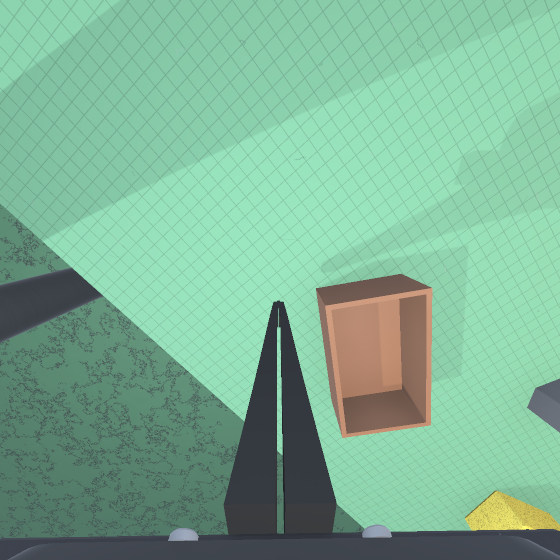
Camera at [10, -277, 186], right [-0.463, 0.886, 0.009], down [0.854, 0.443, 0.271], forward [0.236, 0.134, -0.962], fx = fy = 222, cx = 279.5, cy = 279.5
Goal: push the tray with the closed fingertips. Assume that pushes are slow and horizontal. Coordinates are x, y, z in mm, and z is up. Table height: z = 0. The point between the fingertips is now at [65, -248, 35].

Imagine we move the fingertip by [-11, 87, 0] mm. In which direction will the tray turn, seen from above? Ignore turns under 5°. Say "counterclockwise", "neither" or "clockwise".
clockwise
